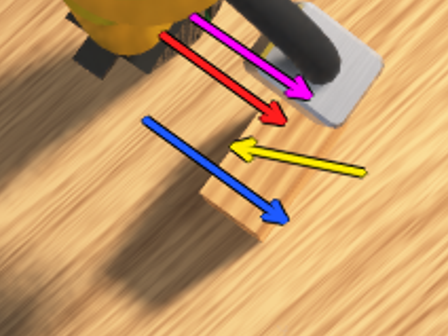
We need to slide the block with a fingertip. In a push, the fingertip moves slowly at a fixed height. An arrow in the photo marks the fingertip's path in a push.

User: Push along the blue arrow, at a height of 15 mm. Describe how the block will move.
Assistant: It slides, and turns counterclockwise by about 55° (seen from above).
